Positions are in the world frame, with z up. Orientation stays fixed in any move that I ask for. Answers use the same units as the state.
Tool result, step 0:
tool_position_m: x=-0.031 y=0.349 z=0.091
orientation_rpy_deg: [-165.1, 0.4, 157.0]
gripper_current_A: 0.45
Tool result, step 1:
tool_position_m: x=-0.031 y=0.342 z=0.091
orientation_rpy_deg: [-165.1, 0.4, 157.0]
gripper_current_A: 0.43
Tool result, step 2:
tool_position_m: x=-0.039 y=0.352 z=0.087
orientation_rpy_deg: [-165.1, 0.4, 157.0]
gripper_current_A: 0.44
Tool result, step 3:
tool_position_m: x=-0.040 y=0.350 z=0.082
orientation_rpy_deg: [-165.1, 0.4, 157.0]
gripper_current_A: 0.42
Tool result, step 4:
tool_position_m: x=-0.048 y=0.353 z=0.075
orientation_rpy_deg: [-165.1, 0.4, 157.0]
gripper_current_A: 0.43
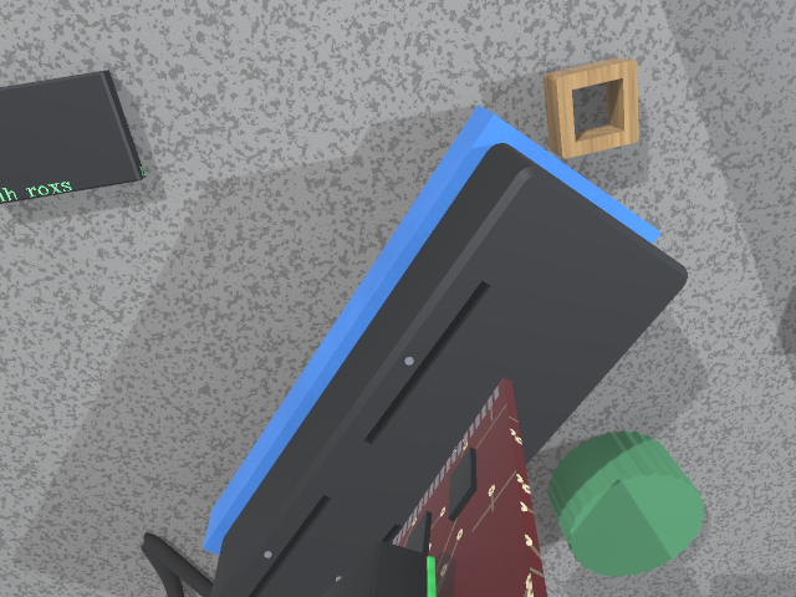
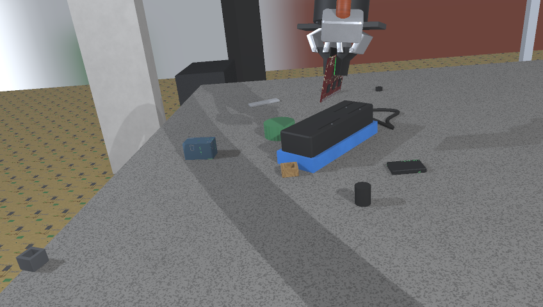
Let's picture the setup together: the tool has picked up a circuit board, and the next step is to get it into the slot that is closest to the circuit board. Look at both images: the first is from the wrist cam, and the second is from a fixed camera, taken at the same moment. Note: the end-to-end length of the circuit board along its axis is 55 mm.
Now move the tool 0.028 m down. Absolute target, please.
x=-0.048 y=0.353 z=0.047
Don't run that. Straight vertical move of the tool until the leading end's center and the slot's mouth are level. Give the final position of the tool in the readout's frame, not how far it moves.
x=-0.048 y=0.353 z=0.041
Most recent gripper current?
0.43 A
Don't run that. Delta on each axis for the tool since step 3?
x=-0.008 y=0.003 z=-0.007
